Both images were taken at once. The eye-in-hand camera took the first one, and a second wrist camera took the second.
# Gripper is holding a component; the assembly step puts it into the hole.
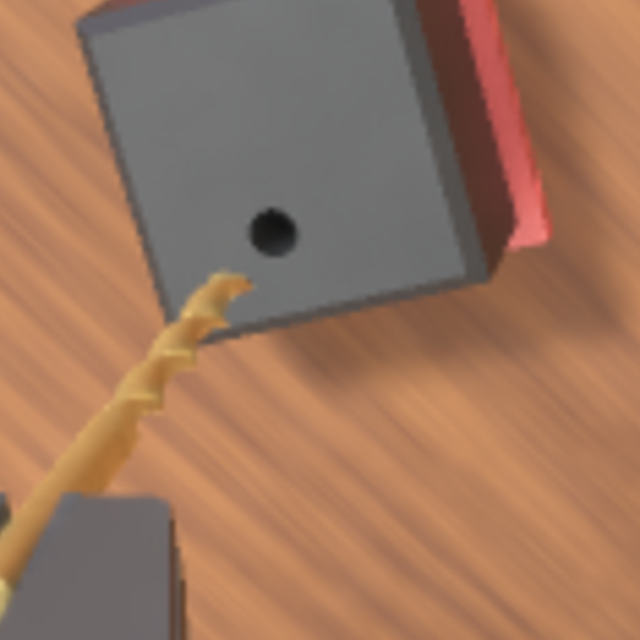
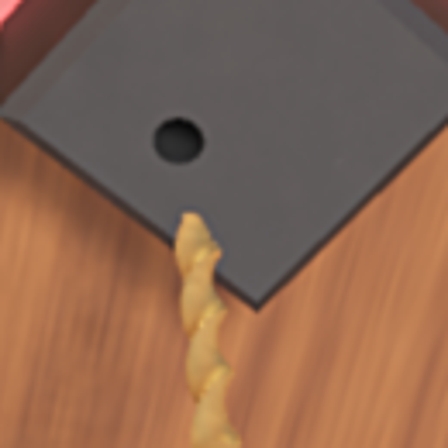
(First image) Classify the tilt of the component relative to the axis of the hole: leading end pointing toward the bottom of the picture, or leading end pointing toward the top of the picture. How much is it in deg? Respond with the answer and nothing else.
0°
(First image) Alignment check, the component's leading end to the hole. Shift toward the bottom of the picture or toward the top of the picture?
down
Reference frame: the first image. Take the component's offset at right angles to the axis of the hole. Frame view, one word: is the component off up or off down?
up
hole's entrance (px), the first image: (273, 233)
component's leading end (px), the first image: (232, 282)
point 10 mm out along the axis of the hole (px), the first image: (242, 272)
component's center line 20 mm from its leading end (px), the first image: (156, 377)
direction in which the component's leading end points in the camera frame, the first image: [0.03, -0.38, 0.92]
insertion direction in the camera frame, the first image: [0.03, -0.38, 0.92]
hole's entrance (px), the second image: (178, 141)
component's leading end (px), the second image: (197, 231)
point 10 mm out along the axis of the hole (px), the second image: (184, 203)
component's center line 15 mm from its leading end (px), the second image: (207, 339)
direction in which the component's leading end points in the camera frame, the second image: [-0.16, -0.62, 0.76]
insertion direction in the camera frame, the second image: [-0.16, -0.62, 0.76]
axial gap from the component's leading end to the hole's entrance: 1.4 cm
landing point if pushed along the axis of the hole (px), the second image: (188, 140)
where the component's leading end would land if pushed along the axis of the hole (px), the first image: (277, 225)
